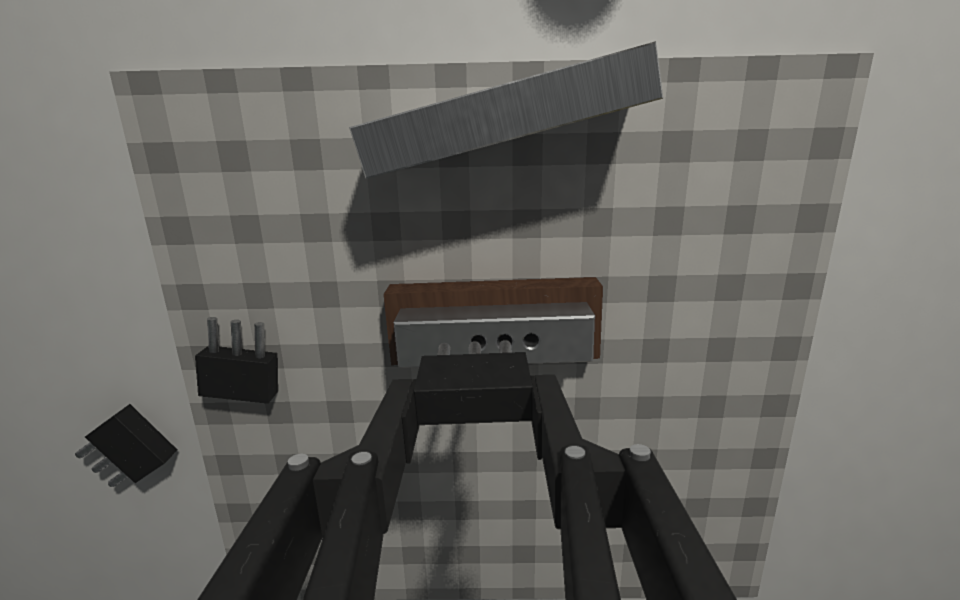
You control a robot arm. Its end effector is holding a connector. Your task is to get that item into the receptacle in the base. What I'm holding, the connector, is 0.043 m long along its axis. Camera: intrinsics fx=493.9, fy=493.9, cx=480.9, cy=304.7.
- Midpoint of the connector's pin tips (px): (474, 346)

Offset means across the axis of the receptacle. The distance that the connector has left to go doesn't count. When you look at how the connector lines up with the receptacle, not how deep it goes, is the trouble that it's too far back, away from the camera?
No

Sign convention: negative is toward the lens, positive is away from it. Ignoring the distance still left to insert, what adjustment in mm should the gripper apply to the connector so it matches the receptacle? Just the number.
9.5
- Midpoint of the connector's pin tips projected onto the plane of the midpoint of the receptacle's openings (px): (475, 322)

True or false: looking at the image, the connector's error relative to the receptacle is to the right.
False

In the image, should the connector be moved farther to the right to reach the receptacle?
Yes
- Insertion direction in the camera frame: [0.01, -0.33, 0.95]
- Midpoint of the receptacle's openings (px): (504, 341)

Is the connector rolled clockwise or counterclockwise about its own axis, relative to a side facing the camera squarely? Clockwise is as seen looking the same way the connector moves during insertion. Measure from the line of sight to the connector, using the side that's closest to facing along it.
Counterclockwise

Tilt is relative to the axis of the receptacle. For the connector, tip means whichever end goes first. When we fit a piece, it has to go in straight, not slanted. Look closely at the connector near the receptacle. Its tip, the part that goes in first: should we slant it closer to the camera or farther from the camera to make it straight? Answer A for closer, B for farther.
B

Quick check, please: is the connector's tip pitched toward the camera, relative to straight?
Yes

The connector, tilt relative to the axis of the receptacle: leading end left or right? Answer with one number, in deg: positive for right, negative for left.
-1
